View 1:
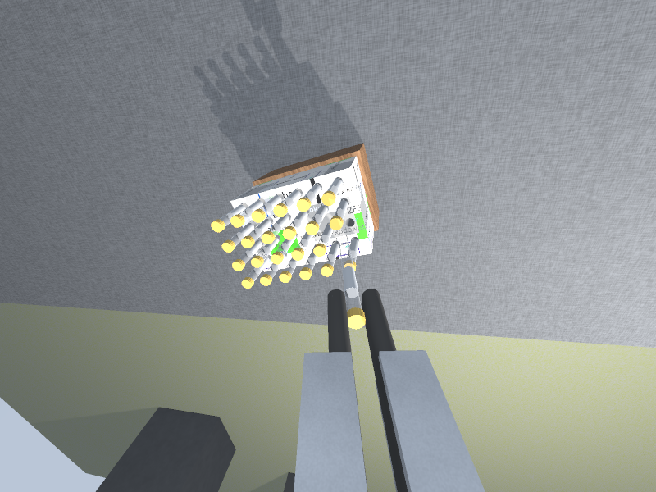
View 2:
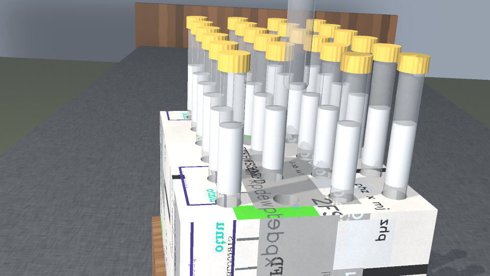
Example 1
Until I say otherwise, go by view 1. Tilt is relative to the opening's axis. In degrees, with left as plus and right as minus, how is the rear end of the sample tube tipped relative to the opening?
-11°
